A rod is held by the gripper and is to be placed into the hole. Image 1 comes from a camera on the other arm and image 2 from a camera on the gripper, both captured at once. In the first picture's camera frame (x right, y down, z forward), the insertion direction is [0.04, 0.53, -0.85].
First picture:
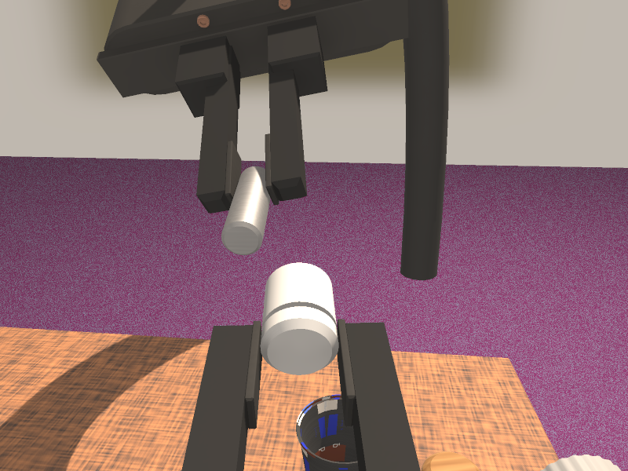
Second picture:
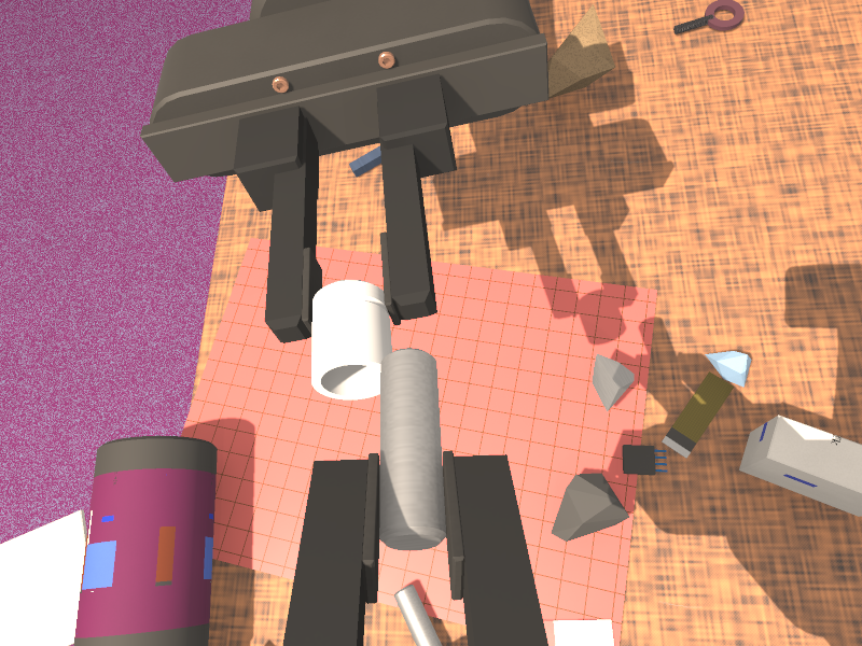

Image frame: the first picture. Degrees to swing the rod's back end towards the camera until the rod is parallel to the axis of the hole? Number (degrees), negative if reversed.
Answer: -2
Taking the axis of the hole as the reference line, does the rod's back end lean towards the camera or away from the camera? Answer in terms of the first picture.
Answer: towards
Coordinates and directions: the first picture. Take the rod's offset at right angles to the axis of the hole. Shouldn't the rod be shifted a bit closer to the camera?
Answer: No
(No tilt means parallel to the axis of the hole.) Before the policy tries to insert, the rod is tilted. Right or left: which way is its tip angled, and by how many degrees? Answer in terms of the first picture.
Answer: Left, 2 degrees
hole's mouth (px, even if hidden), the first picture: (298, 289)
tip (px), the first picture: (241, 240)
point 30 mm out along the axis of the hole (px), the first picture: (298, 234)
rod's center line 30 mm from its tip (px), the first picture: (254, 189)
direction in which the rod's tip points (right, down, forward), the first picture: [-0.01, 0.56, -0.83]
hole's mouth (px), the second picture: (353, 381)
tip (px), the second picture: (408, 360)
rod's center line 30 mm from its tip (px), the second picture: (412, 503)
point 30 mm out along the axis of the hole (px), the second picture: (356, 509)
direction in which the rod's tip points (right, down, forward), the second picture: [-0.04, -0.81, 0.58]
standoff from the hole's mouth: 5.4 mm
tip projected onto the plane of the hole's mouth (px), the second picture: (406, 338)
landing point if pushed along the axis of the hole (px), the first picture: (239, 251)
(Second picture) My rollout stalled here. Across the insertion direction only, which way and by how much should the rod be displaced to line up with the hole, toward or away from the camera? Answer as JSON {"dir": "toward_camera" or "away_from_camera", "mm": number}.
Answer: {"dir": "away_from_camera", "mm": 16.8}
